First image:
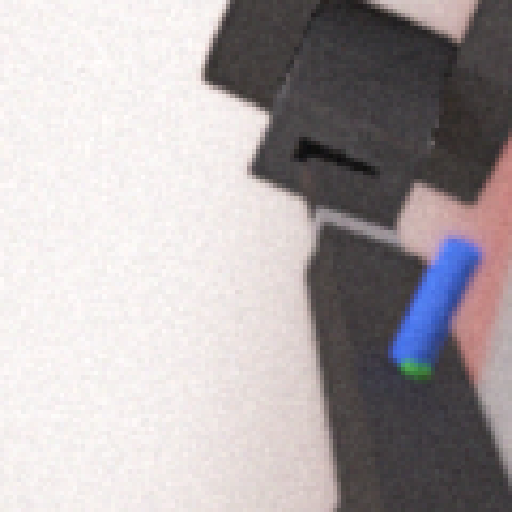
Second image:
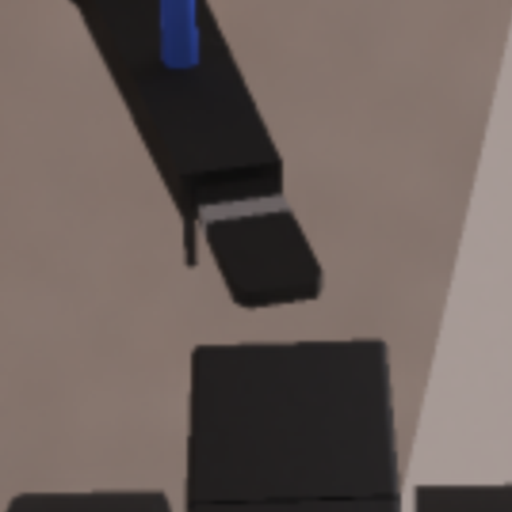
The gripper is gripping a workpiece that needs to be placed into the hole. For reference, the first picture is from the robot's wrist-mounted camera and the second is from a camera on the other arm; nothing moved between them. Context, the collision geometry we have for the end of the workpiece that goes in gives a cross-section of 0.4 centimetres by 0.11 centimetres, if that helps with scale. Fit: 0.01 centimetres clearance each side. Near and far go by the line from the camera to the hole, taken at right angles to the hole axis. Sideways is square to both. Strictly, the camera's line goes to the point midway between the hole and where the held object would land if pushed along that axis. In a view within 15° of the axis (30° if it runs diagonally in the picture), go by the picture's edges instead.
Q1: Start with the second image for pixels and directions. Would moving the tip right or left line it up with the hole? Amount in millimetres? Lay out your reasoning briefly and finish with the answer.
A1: Tip at [282, 295], hole at [291, 388]
Gap along the axis ≈ 5.2 mm
Pushed straight in, it lands at [284, 362]
Its miss has a component of 6.6 px left
Scale that way ≈ 23.96 px/mm
Offset = 6.6 / 23.96 = 0.3 mm
Final answer: right, 0.3 mm
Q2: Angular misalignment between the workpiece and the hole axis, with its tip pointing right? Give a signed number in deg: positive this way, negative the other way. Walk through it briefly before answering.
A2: Tip at [282, 295]
30 mm back along its center line: [151, 23]
If it were straight, that would be at [277, 4]
The difference has a component of 126.2 px left
At about 18.28 px/mm, that's 126.2 / 18.28 = 6.9 mm
Its rear end leans asin(6.9 / 30) = 13° that way, so its tip points right
Final answer: 13
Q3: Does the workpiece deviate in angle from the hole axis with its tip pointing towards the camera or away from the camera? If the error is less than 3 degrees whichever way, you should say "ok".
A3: ok
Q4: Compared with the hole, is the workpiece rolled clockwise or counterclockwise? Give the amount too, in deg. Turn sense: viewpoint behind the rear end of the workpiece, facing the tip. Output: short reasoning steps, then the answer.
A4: Across its tip, its midline runs from [248, 301] to [317, 290]
Matched to the hole, that would run from [248, 301] to [317, 290]
So it's rolled about 0°
Final answer: 0 degrees
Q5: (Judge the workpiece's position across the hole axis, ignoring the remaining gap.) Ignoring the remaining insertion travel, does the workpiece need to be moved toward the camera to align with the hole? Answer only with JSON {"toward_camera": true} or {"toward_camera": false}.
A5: {"toward_camera": false}
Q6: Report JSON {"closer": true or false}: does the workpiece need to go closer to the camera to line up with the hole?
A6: {"closer": false}
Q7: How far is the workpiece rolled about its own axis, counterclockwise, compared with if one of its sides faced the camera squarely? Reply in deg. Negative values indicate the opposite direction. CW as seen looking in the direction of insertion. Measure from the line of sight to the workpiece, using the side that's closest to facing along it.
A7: 20
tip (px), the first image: [340, 175]
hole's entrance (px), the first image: [336, 165]
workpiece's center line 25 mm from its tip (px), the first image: [408, 427]
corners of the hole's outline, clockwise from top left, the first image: [301, 136], [381, 170], [370, 194], [291, 159]
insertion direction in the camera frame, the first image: [0.01, -0.29, 0.96]
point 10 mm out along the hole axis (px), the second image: [288, 263]
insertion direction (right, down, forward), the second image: [0.04, 0.50, -0.87]
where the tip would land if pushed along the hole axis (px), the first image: [351, 144]
